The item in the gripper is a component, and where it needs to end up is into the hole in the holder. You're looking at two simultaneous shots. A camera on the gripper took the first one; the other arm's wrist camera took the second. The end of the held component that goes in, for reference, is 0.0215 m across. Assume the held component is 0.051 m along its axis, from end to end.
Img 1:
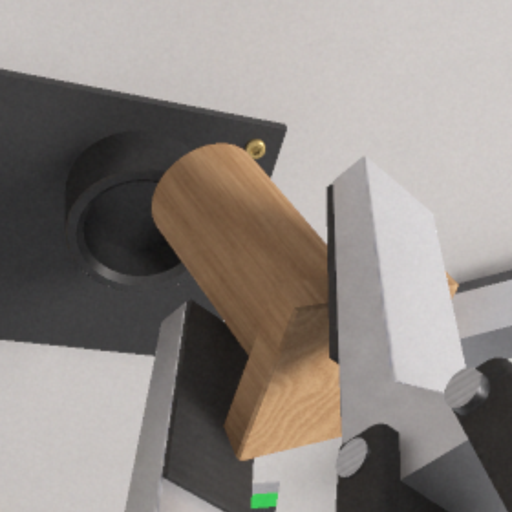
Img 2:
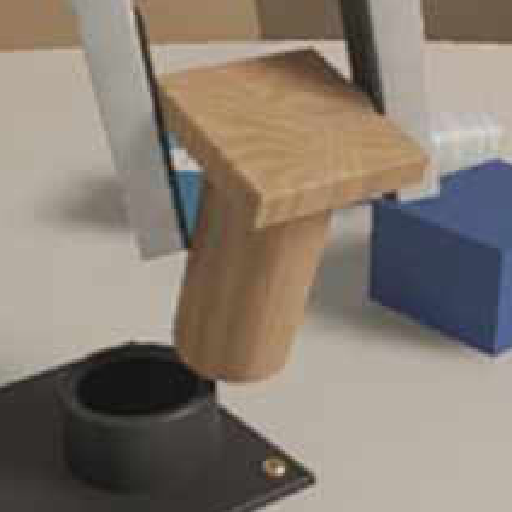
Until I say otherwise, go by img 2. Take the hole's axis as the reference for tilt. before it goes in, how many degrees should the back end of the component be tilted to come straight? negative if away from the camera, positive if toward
-18°

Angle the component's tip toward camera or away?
toward

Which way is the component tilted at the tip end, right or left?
Left

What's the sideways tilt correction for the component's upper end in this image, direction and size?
Left, 10°

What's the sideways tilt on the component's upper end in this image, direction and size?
Right, 10°

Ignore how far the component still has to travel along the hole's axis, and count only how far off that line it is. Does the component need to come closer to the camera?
Yes.

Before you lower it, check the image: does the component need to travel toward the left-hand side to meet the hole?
Yes
